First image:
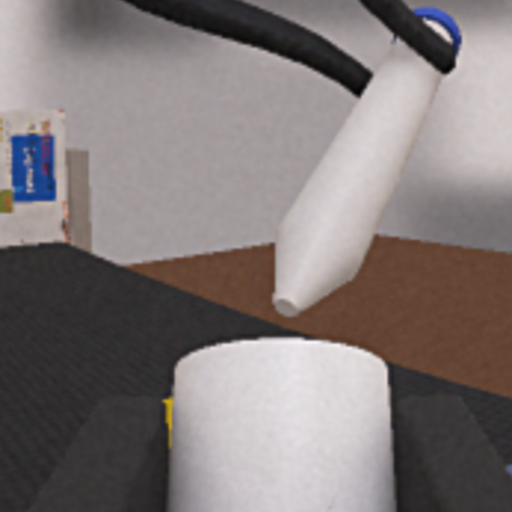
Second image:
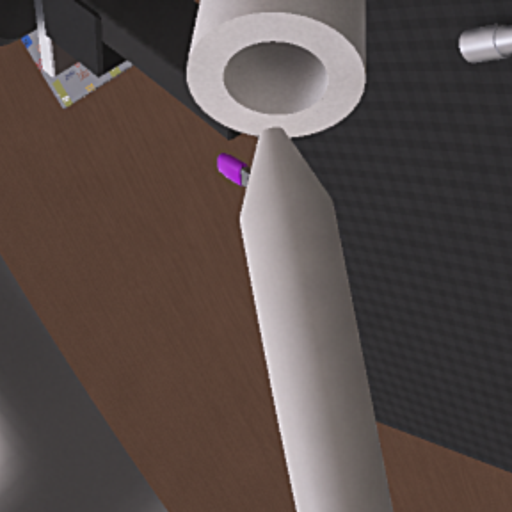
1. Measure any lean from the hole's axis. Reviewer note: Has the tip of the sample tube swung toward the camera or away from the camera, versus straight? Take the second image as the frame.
The tip has swung 24° toward the camera.

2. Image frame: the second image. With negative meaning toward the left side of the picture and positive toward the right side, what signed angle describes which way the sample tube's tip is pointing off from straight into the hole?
-15°

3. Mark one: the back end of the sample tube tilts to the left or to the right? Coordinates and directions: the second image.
right

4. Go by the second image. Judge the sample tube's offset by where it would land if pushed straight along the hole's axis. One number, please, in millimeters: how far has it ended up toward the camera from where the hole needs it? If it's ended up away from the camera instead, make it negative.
-0.8 mm
